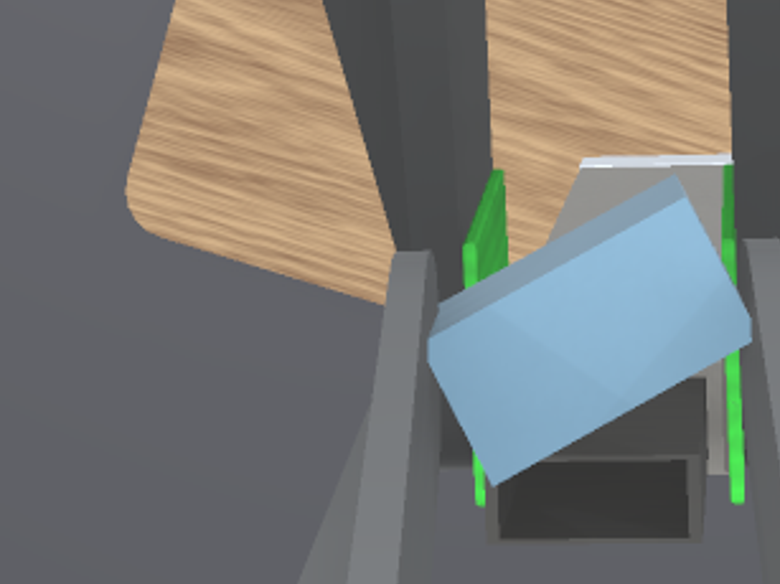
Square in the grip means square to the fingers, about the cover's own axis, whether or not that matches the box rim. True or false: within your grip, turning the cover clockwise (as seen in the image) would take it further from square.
False
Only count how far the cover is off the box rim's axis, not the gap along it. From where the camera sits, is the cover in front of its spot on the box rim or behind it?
in front
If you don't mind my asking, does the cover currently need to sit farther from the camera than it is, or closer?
farther
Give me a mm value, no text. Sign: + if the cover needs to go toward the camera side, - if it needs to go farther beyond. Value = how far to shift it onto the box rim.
-16.9
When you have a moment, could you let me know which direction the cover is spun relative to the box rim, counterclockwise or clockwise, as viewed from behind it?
Counterclockwise
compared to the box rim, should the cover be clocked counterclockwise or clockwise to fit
clockwise
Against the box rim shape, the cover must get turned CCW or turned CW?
CW
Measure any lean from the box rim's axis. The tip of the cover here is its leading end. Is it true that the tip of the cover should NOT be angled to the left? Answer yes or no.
yes
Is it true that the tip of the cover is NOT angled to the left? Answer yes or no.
no
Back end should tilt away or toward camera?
away
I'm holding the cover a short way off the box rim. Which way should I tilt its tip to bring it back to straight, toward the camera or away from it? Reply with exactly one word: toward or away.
toward
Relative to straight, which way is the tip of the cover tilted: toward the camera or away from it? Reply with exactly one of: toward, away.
away
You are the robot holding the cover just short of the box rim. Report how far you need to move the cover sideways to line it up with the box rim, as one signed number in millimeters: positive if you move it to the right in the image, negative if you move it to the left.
+4.6 mm
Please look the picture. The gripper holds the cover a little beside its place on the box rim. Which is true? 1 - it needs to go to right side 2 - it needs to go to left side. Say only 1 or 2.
1
